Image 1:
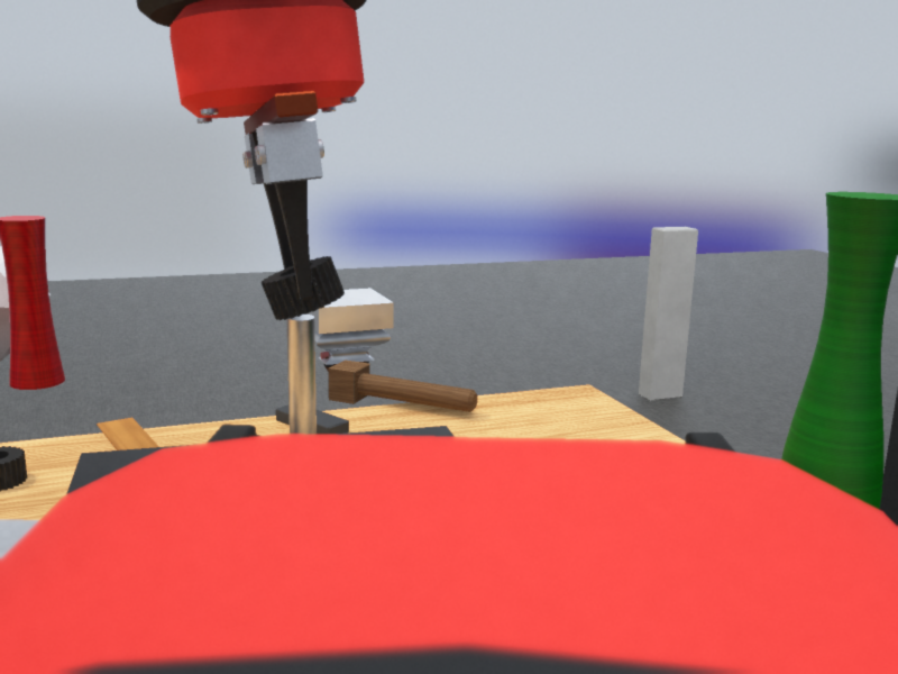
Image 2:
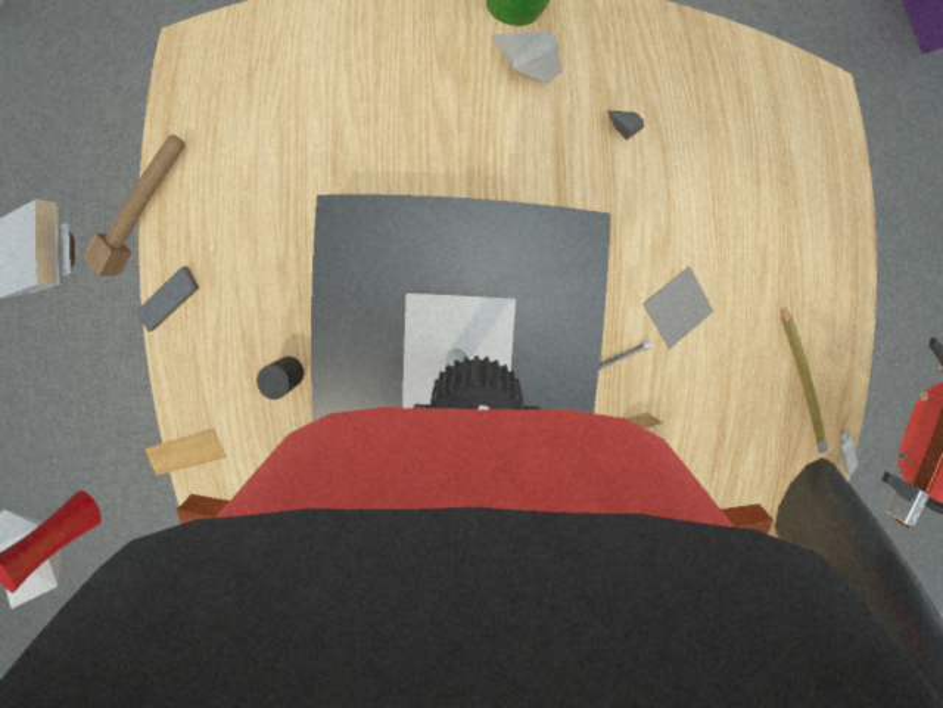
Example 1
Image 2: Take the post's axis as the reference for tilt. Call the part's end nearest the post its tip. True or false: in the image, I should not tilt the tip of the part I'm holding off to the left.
False
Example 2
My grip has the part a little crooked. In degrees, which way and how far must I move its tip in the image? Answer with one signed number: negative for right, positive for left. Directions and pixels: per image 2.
9°
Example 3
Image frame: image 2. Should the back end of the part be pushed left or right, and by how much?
Right, 9°
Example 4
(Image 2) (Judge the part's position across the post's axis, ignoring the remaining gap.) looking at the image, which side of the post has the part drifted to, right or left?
right
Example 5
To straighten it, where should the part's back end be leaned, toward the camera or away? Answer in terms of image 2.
It should be leaned toward the camera.
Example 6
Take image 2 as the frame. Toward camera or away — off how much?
2 mm toward the camera.
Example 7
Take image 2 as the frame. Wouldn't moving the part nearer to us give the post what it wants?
No
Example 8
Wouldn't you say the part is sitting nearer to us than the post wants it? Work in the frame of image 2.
Yes
